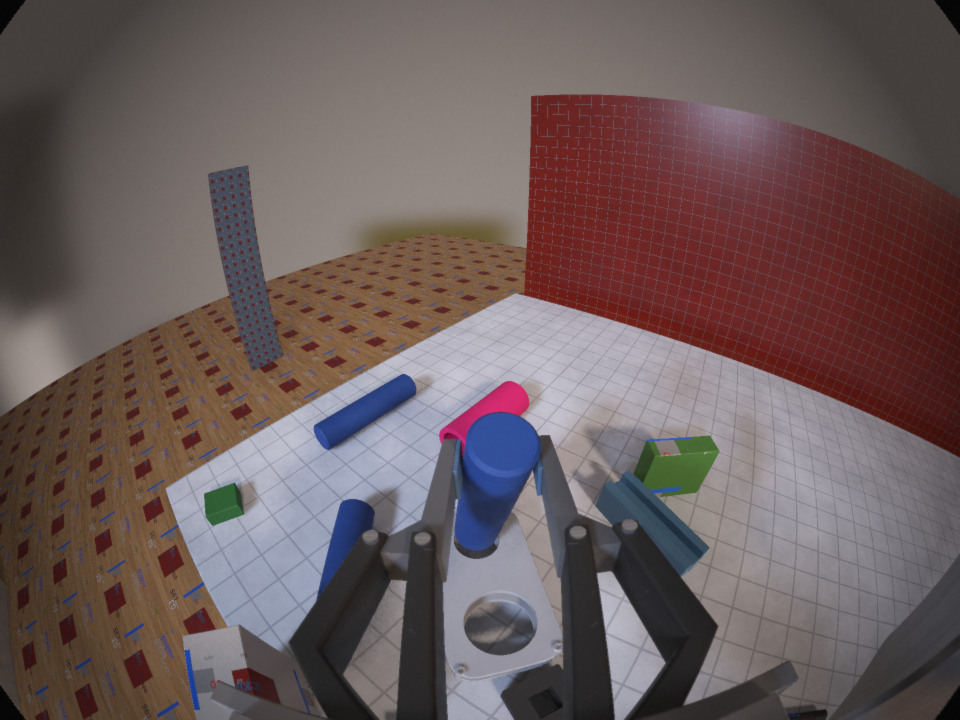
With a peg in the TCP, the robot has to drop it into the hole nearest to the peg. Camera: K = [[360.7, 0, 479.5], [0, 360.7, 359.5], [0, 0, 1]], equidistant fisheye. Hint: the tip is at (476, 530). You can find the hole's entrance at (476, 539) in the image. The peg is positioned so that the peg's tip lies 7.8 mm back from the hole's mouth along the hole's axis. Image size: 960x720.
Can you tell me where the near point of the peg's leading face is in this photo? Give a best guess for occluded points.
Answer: (475, 548)

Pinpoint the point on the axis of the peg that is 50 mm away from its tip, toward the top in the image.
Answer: (484, 504)

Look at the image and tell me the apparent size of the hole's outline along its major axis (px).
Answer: 46 px

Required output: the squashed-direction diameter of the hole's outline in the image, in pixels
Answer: 37 px

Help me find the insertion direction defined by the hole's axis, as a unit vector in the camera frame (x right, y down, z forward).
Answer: [-0.01, 0.86, 0.51]

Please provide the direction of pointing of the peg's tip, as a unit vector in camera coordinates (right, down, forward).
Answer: [-0.10, 0.68, 0.73]

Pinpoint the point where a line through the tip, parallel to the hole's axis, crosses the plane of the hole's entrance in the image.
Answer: (476, 537)

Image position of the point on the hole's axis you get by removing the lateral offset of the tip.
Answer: (476, 533)

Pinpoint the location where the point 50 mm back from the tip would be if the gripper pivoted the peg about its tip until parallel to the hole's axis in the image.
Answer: (475, 480)

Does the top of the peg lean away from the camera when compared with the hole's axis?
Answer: no

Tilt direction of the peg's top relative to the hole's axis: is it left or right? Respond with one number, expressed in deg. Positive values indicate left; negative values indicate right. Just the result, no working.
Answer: -5

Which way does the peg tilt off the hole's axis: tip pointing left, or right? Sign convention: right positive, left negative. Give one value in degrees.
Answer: -5

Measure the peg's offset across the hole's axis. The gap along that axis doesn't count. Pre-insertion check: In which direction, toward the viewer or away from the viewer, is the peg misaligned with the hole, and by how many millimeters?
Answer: Away from the viewer, 1.9 mm

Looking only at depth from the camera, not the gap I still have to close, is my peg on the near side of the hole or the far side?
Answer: It's on the far side.
